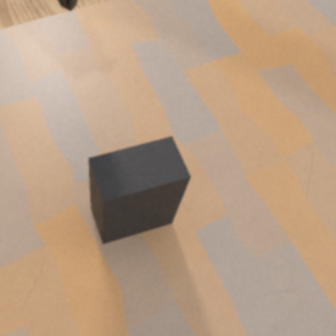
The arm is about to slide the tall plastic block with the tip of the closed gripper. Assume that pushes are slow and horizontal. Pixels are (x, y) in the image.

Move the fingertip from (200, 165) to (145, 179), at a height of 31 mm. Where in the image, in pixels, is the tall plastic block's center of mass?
(134, 194)

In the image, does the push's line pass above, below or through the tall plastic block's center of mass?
Above it

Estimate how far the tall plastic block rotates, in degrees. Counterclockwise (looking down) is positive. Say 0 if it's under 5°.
35
